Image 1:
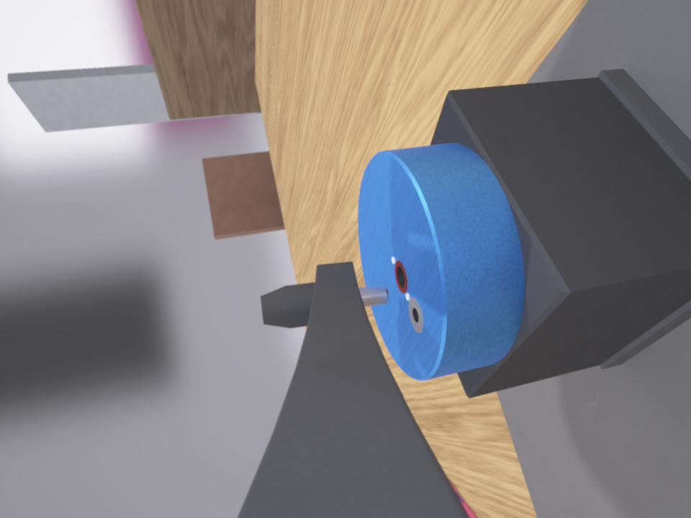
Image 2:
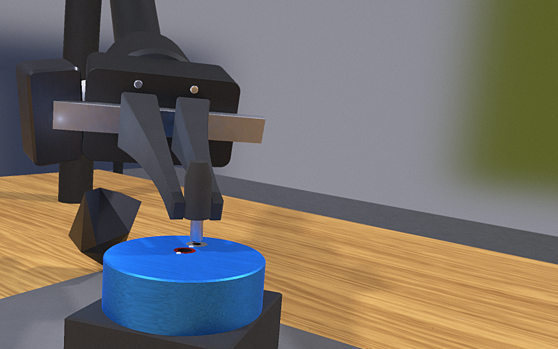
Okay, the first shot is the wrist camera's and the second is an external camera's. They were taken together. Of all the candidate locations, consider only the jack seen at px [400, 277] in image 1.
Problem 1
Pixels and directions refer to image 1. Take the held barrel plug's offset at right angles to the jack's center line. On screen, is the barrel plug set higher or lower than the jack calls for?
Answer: lower
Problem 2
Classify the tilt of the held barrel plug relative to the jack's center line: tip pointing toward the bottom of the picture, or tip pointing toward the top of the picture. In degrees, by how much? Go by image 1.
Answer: 3.3° down
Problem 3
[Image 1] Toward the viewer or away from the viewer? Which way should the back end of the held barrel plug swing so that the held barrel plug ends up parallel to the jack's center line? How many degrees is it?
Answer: 1.9° toward
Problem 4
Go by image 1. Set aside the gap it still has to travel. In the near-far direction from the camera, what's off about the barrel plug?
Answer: It's too far from the camera.
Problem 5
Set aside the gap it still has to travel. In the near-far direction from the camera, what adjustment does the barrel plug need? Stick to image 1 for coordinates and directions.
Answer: Move it nearer the camera.
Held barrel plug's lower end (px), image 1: (387, 294)
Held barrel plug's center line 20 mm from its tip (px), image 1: (318, 303)
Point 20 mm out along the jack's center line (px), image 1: (332, 289)
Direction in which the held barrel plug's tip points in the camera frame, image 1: [0.97, -0.11, 0.20]
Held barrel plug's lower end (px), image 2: (196, 241)
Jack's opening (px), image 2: (184, 250)
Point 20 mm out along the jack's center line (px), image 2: (187, 205)
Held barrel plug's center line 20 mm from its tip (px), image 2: (197, 196)
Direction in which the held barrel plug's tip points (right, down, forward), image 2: [-0.06, 0.98, 0.20]
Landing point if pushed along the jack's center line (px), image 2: (195, 250)
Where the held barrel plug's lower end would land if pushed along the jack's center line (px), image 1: (400, 291)
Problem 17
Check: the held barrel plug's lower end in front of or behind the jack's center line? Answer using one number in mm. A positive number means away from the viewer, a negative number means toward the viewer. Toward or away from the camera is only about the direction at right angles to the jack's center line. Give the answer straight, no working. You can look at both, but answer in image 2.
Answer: 0
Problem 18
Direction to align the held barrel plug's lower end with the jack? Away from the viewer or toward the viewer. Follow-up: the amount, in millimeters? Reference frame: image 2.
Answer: 0 mm
